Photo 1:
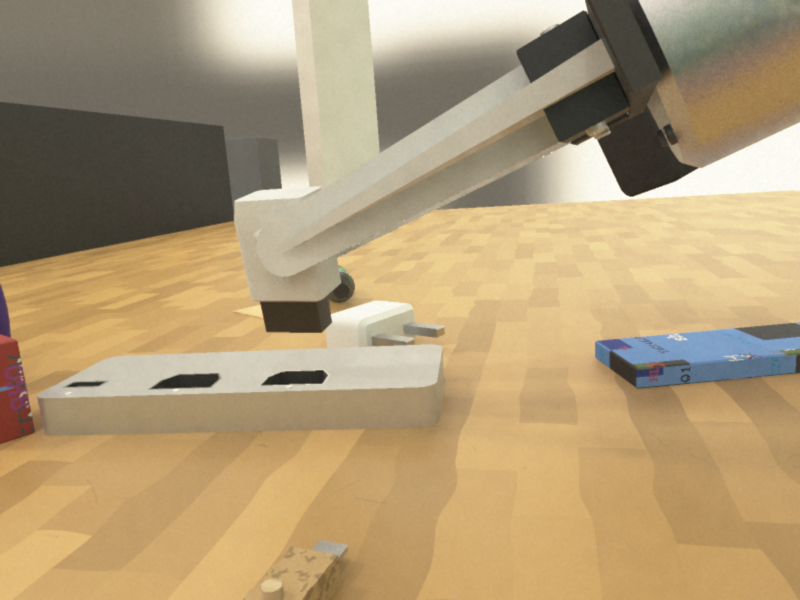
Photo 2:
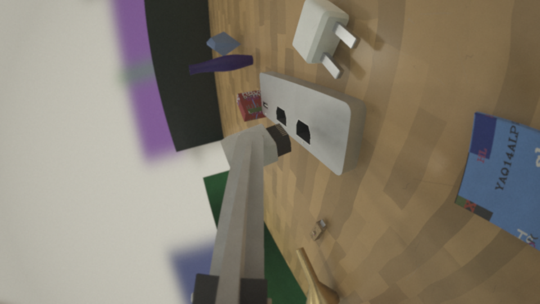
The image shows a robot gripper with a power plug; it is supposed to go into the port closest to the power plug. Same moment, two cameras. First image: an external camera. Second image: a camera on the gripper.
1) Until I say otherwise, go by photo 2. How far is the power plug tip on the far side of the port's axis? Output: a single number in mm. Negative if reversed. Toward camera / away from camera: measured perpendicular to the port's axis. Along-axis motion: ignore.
-3.9
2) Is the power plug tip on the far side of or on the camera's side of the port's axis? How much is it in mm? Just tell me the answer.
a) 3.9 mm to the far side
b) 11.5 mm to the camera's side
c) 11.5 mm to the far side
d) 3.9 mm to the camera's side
d
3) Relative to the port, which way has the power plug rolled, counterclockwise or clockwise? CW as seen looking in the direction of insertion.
Clockwise
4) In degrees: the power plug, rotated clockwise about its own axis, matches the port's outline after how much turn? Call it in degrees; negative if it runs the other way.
-12
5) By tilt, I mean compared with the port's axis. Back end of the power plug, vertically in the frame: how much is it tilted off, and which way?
7°, down
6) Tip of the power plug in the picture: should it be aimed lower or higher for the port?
lower
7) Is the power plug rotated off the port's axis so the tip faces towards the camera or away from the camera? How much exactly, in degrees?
Towards, 6 deg
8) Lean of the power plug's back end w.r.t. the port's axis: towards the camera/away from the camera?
Away
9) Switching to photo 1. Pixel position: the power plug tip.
(303, 324)
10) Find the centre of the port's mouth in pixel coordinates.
(297, 377)
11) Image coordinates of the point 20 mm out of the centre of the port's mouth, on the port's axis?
(291, 320)
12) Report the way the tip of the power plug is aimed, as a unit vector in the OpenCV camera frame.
[0.12, 0.93, 0.34]
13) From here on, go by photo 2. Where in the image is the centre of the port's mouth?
(303, 131)
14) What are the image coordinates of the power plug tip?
(284, 135)
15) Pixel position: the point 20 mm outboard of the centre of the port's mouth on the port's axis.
(280, 136)
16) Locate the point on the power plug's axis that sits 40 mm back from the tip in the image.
(232, 156)
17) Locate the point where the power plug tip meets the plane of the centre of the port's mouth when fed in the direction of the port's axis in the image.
(305, 130)
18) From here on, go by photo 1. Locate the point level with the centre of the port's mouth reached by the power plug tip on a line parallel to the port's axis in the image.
(308, 375)
